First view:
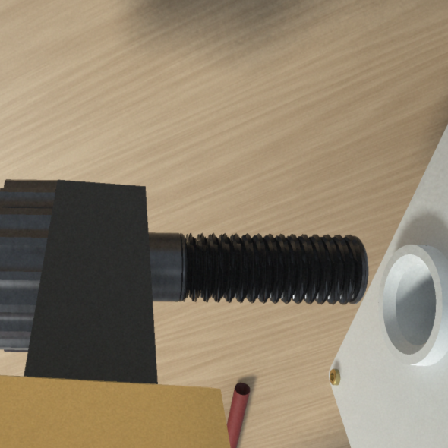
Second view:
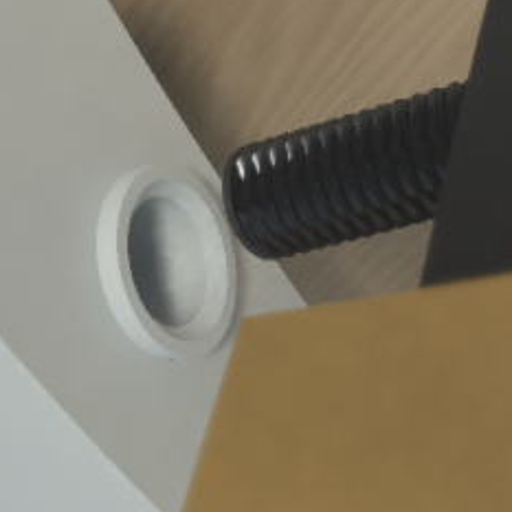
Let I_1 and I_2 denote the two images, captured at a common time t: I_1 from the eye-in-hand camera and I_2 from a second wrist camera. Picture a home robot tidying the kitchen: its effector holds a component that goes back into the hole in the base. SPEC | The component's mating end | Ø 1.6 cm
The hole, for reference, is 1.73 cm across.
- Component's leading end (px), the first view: (355, 269)
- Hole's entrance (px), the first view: (407, 303)
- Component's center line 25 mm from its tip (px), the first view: (244, 268)
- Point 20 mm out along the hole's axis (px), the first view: (315, 297)
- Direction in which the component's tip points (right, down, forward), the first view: [1.00, 0.01, 0.00]
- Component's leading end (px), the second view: (256, 203)
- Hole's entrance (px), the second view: (179, 259)
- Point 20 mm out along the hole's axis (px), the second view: (306, 237)
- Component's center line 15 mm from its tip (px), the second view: (348, 178)
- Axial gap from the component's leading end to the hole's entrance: 8.7 mm
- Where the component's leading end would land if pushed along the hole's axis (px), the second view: (204, 213)
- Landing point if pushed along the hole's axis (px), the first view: (392, 272)
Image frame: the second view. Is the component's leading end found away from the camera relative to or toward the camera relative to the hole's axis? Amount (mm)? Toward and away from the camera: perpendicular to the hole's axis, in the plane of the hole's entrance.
7.7 mm away
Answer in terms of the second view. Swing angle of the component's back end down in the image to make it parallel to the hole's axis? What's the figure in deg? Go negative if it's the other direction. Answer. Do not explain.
3
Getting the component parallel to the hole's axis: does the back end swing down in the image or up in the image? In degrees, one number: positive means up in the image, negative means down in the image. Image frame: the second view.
-3
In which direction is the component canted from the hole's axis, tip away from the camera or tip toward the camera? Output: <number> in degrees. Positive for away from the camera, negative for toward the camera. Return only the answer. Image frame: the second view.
3
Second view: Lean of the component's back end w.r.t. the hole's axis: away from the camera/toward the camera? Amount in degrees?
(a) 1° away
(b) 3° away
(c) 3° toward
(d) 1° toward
c
